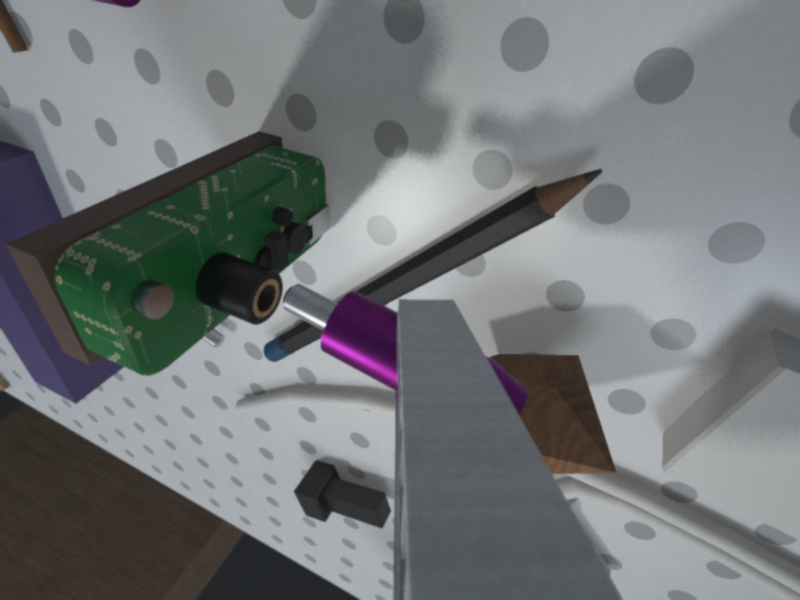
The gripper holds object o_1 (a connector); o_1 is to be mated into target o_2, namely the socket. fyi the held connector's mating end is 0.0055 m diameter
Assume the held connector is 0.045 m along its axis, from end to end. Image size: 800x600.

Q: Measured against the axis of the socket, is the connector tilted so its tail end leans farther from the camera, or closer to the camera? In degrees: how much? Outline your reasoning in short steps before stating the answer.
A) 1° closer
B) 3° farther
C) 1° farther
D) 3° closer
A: If it were straight, the connector would be seen about 61° from end-on
It's seen about 64° from end-on
Its tail end leans 64 - 61 = 3° farther from the camera, so its tip points closer to the camera
Answer: B

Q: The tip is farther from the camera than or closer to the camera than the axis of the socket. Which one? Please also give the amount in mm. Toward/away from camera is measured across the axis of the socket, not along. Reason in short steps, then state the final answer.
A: Tip at (289, 295), socket at (266, 298)
Gap along the axis ≈ 5.8 mm
Pushed straight in, it lands at (263, 285)
Its miss has a component of 7.7 px closer to the camera
Scale that way ≈ 2.91 px/mm
Offset = 7.7 / 2.91 = 2.6 mm
Answer: 2.6 mm closer

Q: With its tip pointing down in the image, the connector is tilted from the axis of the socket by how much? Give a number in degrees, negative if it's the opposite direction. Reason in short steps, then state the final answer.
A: Tip at (289, 295)
20 mm back along its center line: (383, 344)
If it were straight, that would be at (387, 332)
The difference has a component of 12.3 px down in the image
At about 5.82 px/mm, that's 12.3 / 5.82 = 2.1 mm
Its tail end leans asin(2.1 / 20) = 6° that way, so its tip points up in the image
Answer: -6

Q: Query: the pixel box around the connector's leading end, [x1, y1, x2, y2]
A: [282, 285, 295, 304]

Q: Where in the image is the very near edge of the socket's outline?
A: (258, 295)

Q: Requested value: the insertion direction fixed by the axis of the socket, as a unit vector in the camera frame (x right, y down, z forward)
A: [-0.91, -0.32, 0.28]

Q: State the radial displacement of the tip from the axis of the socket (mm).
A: 3.3
